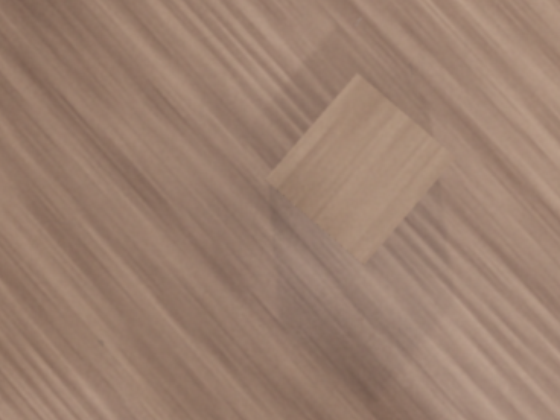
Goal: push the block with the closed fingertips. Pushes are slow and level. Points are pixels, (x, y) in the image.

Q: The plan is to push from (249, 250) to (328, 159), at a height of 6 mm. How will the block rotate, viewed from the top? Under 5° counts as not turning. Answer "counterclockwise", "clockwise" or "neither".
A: clockwise
